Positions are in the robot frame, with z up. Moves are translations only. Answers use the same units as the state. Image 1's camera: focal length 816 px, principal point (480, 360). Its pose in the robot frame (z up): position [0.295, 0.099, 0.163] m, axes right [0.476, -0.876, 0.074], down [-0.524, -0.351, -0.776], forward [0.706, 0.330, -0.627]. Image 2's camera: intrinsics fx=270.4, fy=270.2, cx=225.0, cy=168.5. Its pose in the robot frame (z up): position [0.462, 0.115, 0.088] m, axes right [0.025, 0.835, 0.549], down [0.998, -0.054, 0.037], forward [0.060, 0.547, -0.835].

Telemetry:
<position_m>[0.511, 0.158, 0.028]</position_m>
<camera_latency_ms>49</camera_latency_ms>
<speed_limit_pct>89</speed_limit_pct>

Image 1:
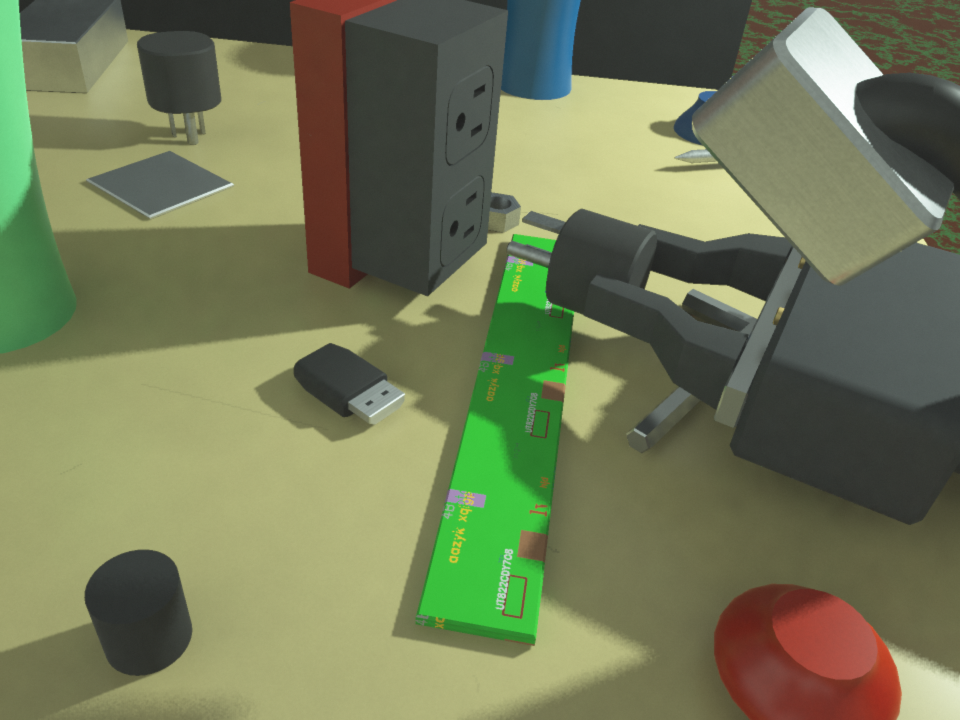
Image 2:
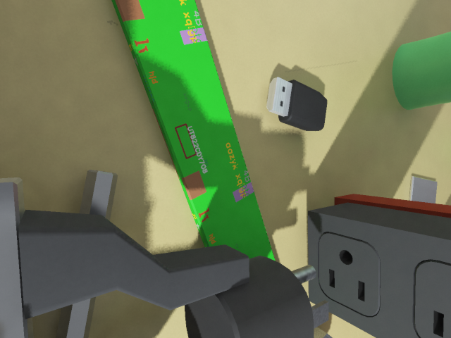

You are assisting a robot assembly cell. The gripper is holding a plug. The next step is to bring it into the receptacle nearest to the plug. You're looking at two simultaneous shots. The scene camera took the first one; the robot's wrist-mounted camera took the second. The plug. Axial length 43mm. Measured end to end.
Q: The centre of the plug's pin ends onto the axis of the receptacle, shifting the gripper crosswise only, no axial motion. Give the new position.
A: [0.511, 0.158, 0.028]
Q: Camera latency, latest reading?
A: 49 ms
